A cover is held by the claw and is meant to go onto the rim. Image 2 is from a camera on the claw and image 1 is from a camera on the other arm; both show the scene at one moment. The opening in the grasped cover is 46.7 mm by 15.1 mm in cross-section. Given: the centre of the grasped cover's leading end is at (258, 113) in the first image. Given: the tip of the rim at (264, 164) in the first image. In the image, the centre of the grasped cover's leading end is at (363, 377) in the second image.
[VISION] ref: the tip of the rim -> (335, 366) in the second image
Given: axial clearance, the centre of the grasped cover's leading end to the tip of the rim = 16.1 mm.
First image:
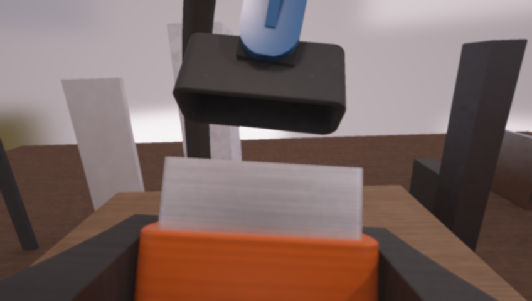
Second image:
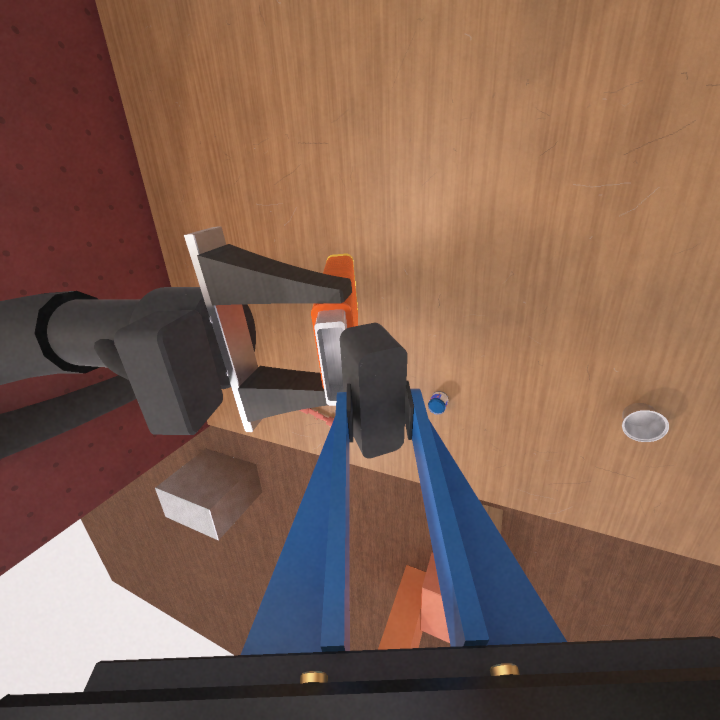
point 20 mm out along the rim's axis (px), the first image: (268, 86)
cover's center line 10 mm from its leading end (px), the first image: (262, 87)
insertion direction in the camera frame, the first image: [-0.06, 0.99, -0.12]
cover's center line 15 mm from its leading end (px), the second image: (376, 397)
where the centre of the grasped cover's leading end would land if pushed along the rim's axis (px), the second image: (362, 359)
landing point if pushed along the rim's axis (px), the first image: (255, 166)

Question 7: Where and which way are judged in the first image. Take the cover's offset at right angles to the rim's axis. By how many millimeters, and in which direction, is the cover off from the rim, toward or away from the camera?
13.4 mm away from the camera

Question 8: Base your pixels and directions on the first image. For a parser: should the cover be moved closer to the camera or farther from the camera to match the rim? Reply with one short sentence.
It should be moved closer to the camera.

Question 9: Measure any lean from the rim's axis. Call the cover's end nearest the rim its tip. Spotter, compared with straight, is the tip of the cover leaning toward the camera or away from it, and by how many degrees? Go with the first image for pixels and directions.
Toward the camera, 19°

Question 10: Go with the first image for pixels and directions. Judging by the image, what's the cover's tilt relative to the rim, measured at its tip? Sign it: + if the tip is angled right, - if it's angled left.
-4°

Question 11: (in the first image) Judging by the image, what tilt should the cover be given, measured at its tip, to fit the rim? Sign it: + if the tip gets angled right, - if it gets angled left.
4°

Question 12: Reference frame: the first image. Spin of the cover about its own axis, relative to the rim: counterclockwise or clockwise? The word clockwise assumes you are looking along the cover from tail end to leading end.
clockwise

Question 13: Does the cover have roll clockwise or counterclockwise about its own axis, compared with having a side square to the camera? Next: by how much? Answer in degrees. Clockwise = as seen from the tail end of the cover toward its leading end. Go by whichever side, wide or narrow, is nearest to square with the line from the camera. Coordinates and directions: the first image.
6° clockwise
